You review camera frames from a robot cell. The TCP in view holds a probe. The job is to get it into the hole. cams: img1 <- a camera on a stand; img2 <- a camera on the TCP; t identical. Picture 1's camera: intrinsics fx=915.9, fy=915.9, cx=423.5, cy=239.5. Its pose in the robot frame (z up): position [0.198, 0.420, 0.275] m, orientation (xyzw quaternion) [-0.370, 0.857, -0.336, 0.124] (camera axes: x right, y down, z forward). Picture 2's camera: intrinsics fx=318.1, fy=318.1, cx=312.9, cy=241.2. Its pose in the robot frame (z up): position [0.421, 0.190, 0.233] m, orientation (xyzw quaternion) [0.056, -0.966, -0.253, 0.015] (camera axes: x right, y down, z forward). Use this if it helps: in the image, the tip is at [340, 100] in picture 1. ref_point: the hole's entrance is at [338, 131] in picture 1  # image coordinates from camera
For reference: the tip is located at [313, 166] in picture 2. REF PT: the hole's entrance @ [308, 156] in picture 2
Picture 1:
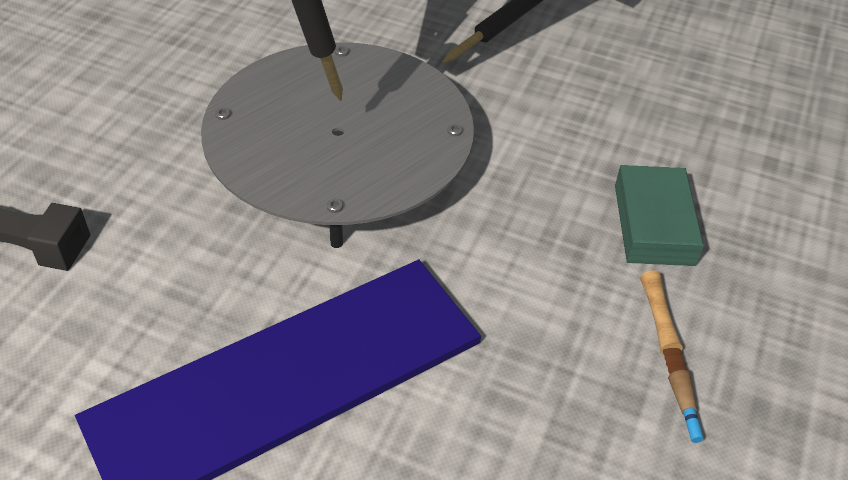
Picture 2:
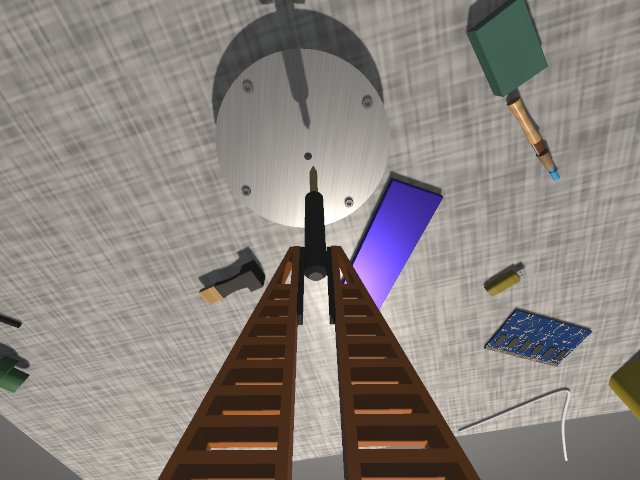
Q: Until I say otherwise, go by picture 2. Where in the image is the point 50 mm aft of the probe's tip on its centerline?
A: [314, 222]
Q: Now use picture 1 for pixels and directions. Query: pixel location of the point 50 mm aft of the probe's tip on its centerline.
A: [310, 11]
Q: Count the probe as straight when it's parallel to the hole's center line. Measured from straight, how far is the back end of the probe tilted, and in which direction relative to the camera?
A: 12°, toward the camera
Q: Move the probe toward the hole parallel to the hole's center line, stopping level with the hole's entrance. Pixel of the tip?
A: [342, 136]
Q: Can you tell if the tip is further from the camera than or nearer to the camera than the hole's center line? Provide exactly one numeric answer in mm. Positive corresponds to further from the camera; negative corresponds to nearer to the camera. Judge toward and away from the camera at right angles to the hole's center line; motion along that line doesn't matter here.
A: -3
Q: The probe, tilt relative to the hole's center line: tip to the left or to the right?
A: right
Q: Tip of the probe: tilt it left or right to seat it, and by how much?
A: Left by 11°
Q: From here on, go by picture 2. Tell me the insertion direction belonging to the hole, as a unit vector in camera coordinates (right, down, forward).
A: [0.00, -0.49, 0.87]
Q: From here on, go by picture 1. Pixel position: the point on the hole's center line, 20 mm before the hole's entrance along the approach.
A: [336, 92]
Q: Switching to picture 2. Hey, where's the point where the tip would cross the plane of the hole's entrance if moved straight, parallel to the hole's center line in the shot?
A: [313, 157]
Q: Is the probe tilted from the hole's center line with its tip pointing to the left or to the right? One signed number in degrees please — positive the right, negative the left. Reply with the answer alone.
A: -1
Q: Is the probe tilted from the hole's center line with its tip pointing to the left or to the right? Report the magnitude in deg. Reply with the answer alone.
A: left, 1 degree
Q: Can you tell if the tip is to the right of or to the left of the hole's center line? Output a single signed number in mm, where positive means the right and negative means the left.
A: 3
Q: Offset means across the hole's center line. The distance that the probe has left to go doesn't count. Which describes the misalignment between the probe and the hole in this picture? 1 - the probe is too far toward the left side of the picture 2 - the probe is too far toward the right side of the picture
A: 2
